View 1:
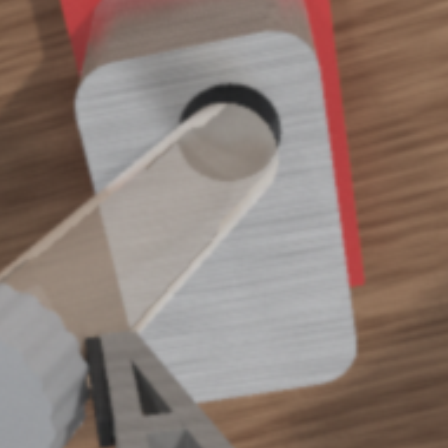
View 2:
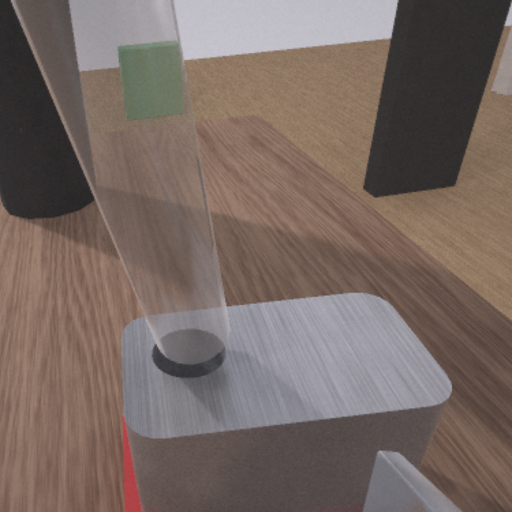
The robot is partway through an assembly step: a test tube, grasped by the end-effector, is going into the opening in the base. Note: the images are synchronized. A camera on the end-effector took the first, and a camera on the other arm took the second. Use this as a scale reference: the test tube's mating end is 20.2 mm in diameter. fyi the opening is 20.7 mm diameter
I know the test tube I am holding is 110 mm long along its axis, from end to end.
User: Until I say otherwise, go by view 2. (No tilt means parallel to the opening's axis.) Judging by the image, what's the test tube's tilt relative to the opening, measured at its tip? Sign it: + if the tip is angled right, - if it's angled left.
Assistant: 8°
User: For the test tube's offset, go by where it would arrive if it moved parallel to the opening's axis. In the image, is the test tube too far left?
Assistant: No
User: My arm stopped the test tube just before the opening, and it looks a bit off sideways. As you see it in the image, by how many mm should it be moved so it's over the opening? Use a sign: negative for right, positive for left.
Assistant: +1.3 mm
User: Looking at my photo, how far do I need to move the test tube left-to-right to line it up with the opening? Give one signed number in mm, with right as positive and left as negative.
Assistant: -1.3 mm
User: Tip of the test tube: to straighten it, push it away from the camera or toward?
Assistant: Toward
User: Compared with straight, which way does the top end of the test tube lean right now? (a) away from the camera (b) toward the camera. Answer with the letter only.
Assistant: b
